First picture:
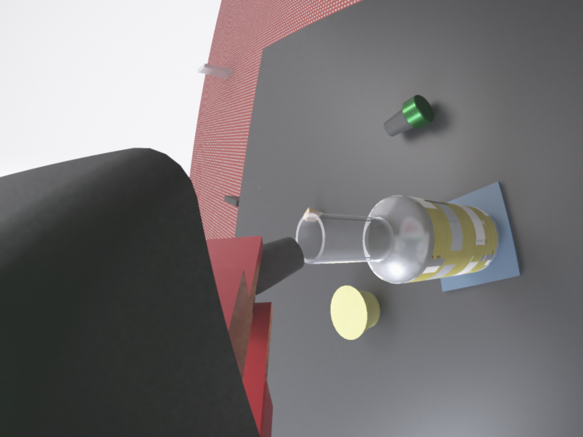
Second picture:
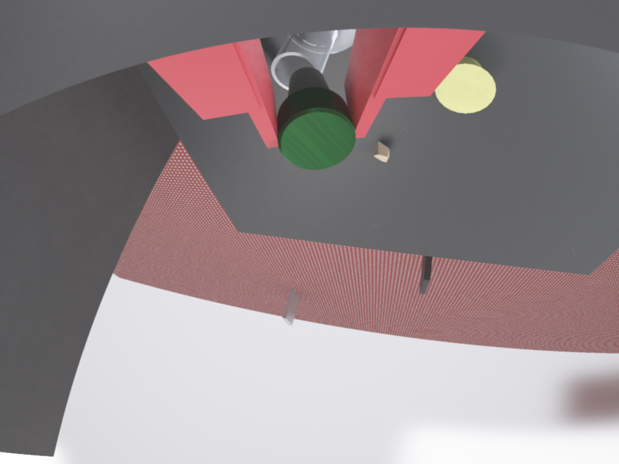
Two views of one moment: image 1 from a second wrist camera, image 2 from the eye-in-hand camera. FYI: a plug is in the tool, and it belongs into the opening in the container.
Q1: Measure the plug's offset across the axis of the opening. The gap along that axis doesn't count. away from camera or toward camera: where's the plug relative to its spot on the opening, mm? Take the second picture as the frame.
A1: toward camera, 3 mm
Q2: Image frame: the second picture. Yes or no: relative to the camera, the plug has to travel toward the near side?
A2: No
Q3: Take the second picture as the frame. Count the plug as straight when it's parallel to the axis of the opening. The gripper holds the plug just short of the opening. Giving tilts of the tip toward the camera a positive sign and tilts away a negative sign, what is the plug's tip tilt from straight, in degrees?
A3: -16°
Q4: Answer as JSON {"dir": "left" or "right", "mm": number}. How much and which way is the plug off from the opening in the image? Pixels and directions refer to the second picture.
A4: {"dir": "right", "mm": 6}
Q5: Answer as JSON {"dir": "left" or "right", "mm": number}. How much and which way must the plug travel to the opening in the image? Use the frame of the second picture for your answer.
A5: {"dir": "left", "mm": 6}
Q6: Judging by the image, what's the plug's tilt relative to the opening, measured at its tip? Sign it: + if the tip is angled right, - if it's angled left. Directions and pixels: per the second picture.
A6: -14°
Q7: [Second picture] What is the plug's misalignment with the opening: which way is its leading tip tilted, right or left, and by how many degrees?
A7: Left, 14 degrees
